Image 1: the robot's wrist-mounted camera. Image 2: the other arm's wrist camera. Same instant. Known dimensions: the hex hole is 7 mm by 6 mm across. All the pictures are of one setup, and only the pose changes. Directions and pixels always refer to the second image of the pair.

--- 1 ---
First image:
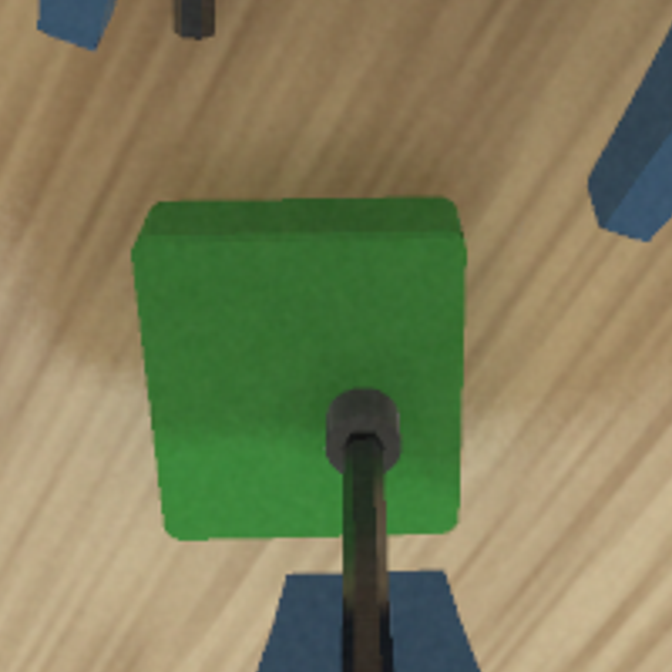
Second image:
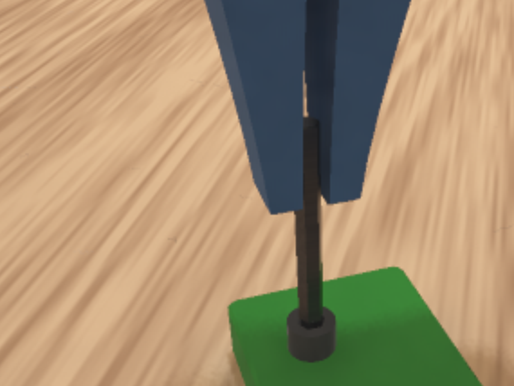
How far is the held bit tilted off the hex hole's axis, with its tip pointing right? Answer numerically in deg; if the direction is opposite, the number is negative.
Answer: 0.0

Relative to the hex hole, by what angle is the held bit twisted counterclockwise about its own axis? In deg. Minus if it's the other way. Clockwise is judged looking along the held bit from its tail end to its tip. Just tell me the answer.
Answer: 0.0

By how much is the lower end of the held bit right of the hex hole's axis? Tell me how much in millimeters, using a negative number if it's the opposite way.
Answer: 0.0

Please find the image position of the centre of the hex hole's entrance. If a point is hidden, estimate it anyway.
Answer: [311, 320]

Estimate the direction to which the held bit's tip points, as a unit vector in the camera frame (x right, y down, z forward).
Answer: [-0.06, 0.79, 0.61]

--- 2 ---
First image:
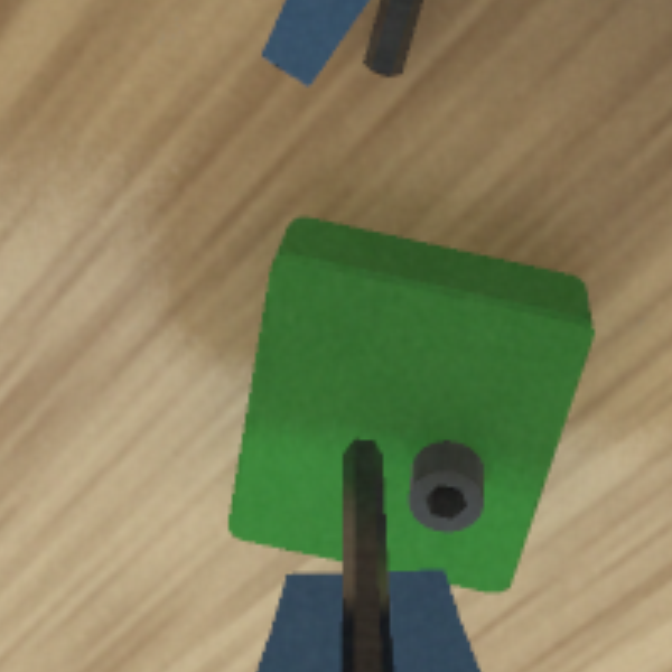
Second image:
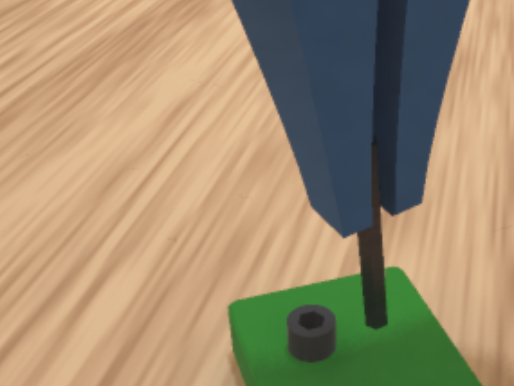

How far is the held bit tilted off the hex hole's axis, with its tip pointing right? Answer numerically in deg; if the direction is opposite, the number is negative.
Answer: 5.1

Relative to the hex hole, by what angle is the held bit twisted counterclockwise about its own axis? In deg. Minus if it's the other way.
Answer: 8.5

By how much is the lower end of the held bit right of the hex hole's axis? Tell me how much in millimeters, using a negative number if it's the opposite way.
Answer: 15.7

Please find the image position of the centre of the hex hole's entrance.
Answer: [311, 320]

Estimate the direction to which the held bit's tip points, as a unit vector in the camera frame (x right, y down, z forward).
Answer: [0.02, 0.73, 0.68]

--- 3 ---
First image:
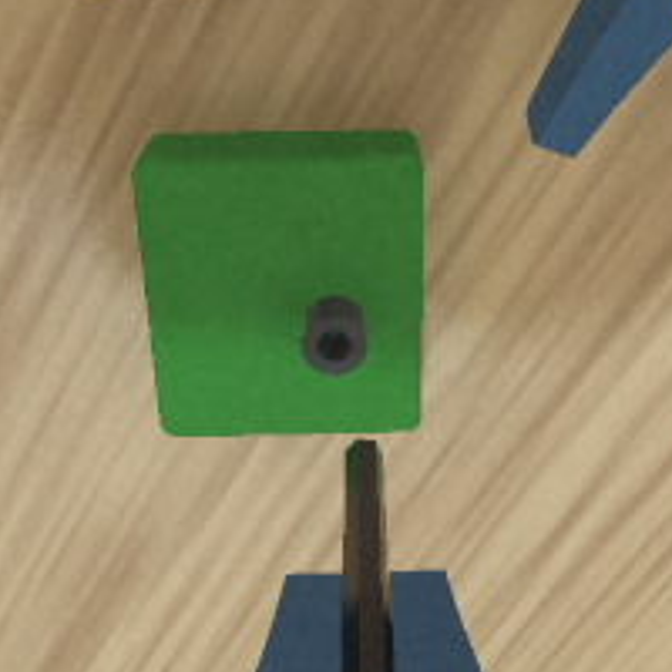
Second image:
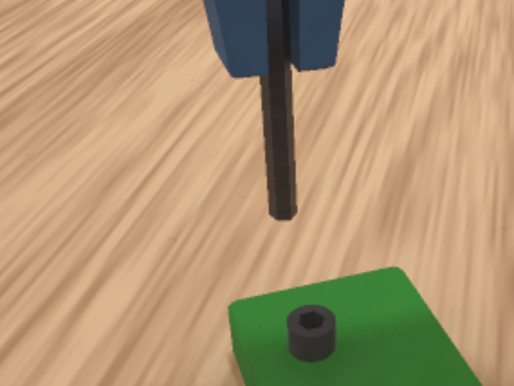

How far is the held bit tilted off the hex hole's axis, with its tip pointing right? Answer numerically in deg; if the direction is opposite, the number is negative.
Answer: 0.0

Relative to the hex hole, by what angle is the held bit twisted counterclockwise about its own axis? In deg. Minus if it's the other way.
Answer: -11.3

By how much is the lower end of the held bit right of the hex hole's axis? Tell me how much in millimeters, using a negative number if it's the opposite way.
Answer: -5.3

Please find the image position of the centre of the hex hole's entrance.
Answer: [311, 320]

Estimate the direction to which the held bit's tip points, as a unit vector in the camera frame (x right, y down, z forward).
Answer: [-0.06, 0.79, 0.61]
